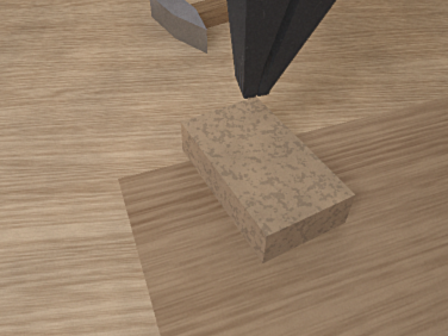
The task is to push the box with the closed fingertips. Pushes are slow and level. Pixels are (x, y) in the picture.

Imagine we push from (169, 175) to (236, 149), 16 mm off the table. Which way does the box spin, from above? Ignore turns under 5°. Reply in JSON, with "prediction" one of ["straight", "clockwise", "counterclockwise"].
{"prediction": "clockwise"}

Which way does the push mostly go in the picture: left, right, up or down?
right
